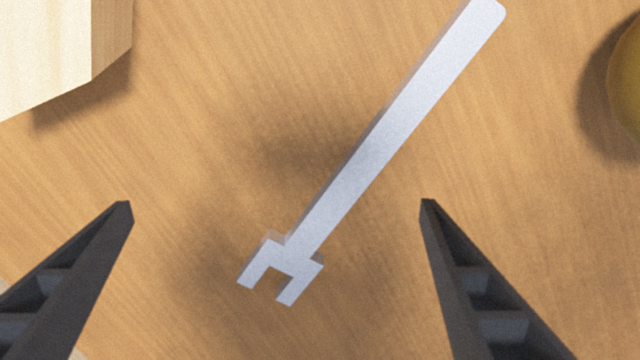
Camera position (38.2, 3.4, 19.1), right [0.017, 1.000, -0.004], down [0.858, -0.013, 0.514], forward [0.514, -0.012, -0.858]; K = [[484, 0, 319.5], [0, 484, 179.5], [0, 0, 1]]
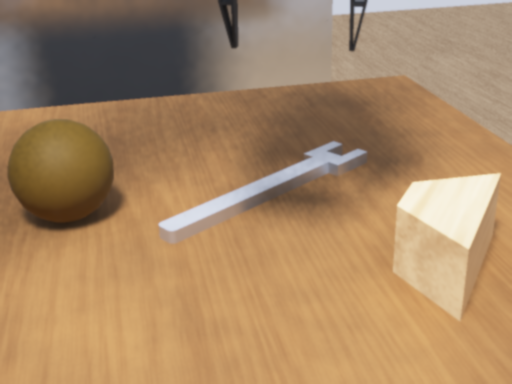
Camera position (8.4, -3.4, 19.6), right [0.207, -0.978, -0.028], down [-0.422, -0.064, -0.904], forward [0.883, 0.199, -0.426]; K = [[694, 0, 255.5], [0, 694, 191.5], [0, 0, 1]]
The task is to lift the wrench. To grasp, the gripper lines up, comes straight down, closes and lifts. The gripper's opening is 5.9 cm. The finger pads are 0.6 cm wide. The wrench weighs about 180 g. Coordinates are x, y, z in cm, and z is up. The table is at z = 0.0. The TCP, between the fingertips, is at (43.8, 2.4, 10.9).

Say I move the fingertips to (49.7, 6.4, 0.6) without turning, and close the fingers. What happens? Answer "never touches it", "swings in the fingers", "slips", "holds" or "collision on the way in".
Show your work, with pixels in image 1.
Open fingertips: (325, 188) and (457, 187)
Their height above the table: 0.6 cm
Way in: a finger hits the wrench at (326, 196).
Answer: collision on the way in

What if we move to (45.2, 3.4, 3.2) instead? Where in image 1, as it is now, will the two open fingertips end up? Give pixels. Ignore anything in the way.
(241, 121) and (406, 119)

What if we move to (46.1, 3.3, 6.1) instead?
(230, 184) and (417, 182)

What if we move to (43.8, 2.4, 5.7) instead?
(190, 112) and (389, 110)

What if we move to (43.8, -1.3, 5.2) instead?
(77, 107) and (268, 105)
